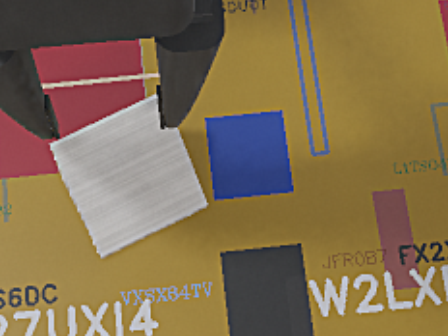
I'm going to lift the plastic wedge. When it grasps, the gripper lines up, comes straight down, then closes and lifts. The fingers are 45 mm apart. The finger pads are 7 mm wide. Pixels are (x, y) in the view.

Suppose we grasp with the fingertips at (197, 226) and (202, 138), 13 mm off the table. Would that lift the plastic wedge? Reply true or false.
false
